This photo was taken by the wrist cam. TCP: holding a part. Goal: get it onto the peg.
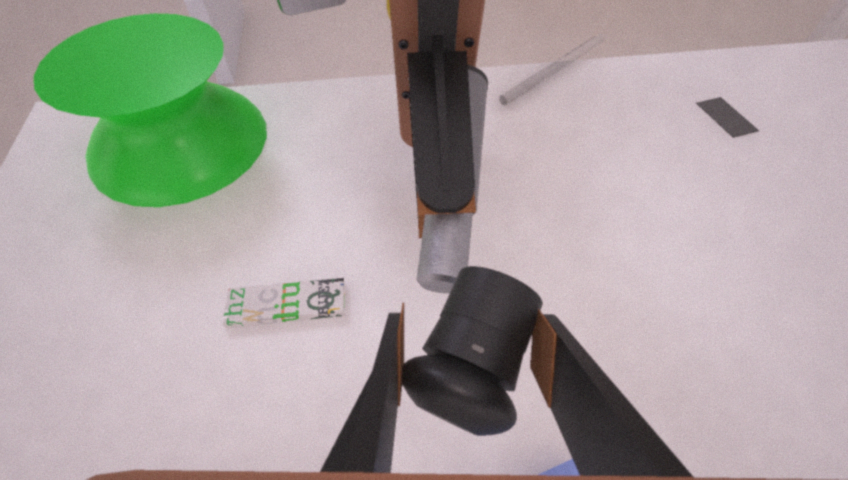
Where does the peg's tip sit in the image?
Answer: (440, 287)

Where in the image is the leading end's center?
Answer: (500, 288)

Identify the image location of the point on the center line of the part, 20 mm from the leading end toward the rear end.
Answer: (478, 340)

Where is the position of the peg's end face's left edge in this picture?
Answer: (420, 285)

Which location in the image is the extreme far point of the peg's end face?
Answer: (441, 293)

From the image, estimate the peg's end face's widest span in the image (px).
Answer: 41 px

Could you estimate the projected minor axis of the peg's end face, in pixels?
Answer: 12 px

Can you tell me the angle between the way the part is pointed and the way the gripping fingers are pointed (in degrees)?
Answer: 57.9 degrees

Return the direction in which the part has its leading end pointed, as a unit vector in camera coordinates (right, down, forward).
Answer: [0.42, -0.84, 0.36]

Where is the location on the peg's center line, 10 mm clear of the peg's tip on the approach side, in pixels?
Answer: (437, 311)

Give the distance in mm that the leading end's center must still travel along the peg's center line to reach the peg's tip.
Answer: 4.8 mm

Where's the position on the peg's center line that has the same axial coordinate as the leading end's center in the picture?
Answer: (439, 298)

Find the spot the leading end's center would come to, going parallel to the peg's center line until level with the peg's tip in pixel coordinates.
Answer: (500, 275)

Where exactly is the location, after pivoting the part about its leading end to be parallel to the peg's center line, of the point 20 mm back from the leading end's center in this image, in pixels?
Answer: (496, 346)

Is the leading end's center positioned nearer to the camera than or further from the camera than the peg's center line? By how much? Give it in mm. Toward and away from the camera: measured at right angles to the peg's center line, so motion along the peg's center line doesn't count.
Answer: Nearer, 21.7 mm

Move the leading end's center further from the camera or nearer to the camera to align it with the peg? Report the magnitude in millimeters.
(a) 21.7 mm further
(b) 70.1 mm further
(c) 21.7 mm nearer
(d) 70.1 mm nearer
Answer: a

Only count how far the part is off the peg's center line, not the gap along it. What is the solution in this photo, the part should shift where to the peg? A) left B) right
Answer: A

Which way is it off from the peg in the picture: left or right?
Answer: Right

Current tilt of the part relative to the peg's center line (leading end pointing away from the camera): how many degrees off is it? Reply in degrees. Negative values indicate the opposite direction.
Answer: 1.3
